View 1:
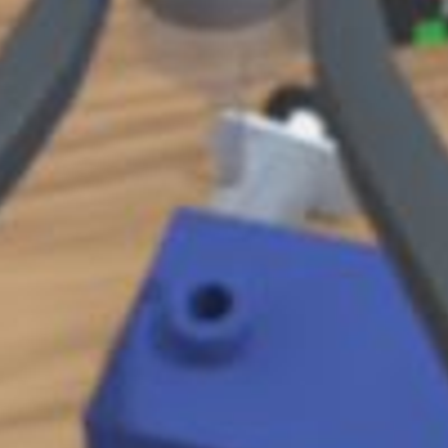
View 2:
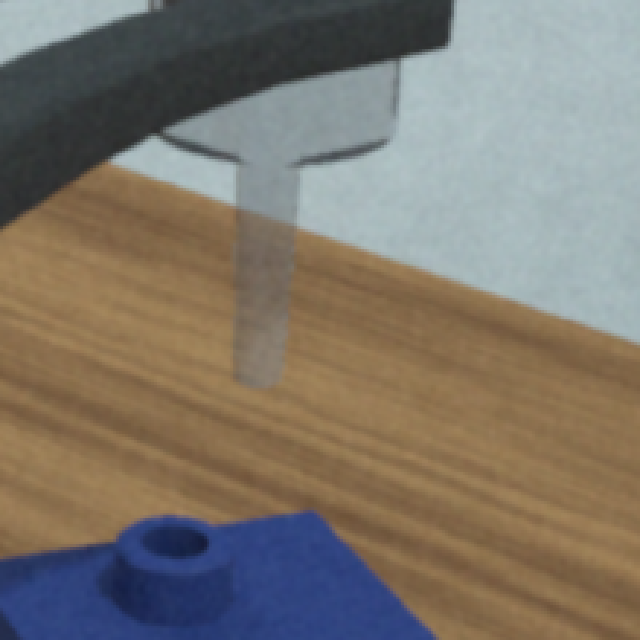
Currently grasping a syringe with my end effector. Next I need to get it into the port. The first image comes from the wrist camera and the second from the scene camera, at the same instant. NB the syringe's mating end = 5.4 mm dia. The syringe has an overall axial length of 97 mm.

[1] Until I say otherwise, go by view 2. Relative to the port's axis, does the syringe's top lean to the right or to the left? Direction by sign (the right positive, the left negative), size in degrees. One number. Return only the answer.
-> -1

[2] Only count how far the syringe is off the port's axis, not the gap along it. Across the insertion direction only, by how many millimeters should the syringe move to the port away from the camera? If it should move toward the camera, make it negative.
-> -1.5 mm

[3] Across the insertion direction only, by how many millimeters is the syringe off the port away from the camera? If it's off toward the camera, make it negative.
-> +1.5 mm
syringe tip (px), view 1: (230, 174)
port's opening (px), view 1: (209, 302)
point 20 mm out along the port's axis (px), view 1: (202, 184)
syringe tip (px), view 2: (257, 377)
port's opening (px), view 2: (175, 541)
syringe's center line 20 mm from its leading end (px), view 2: (268, 159)
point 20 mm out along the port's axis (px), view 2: (186, 335)
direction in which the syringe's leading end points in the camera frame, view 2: [-0.01, 0.89, 0.46]
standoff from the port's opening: 15.8 mm
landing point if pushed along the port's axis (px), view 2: (246, 538)
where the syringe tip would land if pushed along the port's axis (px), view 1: (234, 266)

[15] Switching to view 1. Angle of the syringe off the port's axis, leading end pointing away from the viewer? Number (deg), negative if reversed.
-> 1
